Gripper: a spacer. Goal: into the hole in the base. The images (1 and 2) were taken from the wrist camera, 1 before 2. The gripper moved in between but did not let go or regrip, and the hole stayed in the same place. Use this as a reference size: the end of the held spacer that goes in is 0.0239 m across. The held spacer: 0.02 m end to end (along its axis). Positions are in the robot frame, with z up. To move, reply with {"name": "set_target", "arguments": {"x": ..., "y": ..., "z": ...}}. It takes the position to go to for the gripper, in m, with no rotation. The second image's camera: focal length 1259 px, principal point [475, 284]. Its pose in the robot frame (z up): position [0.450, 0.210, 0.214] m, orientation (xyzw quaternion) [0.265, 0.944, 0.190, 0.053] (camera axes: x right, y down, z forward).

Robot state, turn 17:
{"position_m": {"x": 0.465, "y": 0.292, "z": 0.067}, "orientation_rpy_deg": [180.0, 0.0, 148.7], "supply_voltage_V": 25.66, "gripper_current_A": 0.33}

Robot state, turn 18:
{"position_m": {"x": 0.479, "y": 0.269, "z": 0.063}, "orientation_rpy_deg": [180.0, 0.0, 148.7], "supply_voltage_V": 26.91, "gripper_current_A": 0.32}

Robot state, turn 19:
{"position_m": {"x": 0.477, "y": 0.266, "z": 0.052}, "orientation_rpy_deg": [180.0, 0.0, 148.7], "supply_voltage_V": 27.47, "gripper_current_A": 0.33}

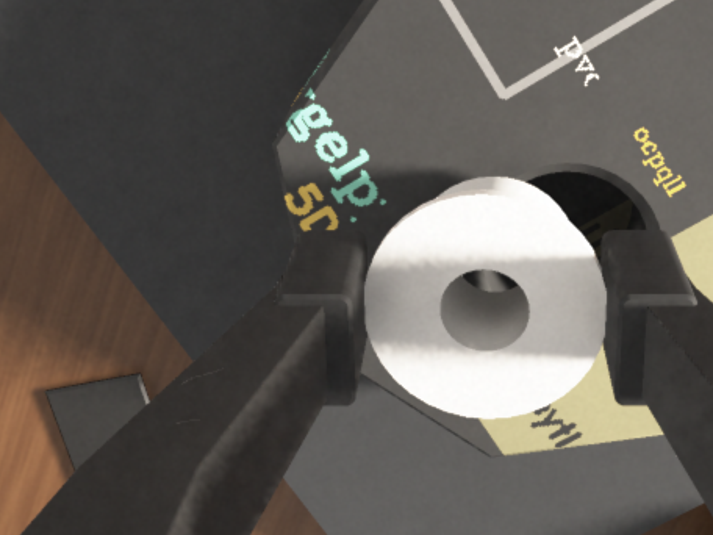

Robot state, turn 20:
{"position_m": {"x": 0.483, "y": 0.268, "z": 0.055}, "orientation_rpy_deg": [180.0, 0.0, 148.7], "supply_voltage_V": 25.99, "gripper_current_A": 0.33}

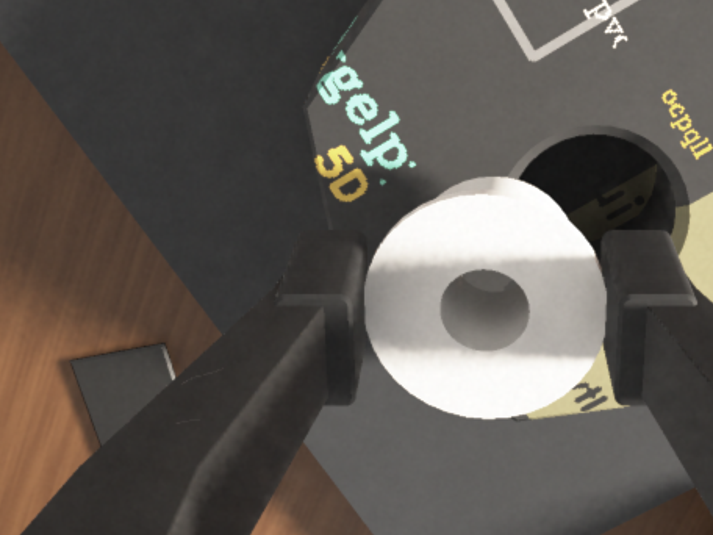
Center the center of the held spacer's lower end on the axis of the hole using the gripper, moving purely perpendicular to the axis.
{"name": "set_target", "arguments": {"x": 0.469, "y": 0.273, "z": 0.055}}
